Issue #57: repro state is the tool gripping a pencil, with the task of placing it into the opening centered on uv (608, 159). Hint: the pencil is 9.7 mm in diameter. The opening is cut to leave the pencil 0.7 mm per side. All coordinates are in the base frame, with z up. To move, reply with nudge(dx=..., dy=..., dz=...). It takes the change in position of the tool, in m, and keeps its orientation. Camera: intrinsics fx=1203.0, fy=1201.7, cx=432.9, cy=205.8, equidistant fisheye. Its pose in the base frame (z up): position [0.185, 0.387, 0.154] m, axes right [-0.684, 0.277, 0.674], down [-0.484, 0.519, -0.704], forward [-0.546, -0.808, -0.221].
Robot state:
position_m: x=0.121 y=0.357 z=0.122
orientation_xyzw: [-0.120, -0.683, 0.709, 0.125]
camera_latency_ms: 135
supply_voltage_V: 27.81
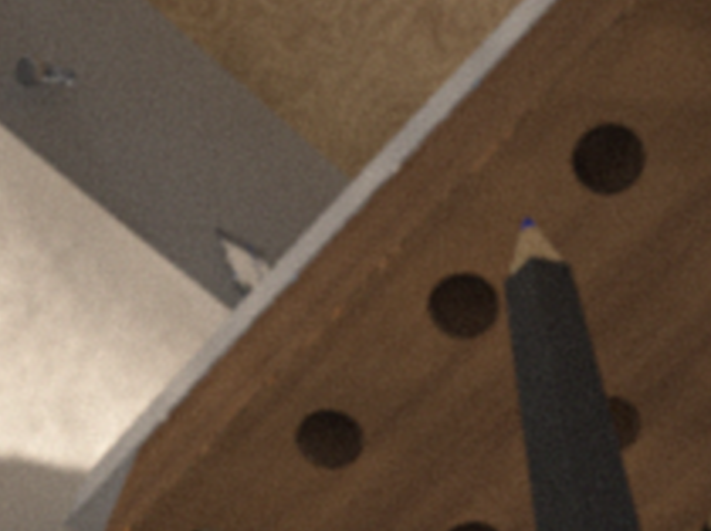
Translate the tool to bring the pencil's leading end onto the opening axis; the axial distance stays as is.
nudge(dx=-0.005, dy=0.002, dz=0.013)
